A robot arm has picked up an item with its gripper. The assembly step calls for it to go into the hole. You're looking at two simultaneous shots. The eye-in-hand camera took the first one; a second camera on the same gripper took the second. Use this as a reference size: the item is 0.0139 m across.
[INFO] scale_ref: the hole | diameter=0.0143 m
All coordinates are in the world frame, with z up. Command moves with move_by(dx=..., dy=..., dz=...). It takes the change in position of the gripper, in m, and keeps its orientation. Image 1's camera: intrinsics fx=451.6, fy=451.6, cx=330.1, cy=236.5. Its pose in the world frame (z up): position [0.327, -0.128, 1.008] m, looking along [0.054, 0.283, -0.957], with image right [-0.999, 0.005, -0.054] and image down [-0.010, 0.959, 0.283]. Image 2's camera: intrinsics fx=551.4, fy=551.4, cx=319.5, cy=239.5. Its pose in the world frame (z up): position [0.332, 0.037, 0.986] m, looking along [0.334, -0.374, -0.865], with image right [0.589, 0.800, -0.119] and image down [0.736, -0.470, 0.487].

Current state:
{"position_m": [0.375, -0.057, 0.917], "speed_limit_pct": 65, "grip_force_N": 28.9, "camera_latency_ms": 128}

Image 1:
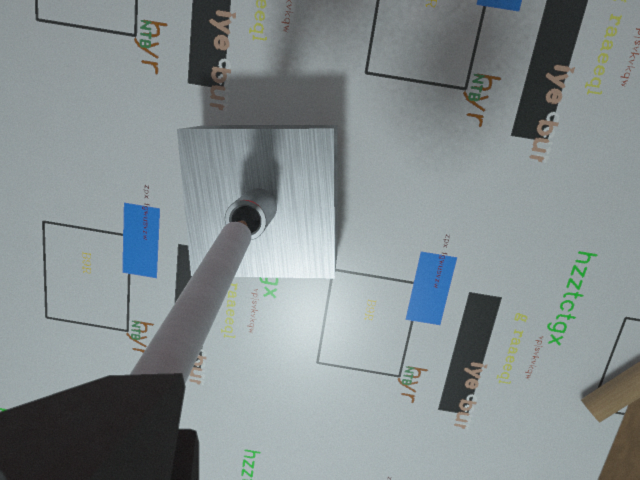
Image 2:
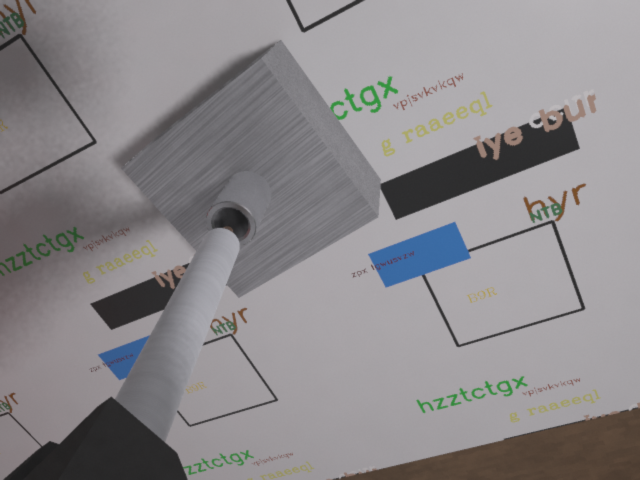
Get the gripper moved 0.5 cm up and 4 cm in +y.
move_by(dx=0.000, dy=0.040, dz=0.005)

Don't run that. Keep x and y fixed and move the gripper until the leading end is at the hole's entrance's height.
move_by(dx=0.000, dy=0.000, dz=-0.002)
